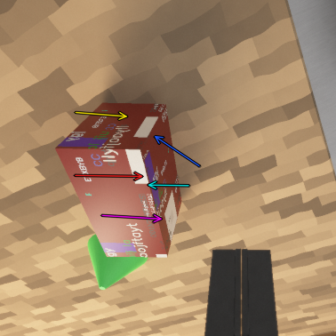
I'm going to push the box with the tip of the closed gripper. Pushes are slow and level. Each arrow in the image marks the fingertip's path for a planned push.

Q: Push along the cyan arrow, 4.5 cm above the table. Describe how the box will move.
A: It slides along with almost no turn.
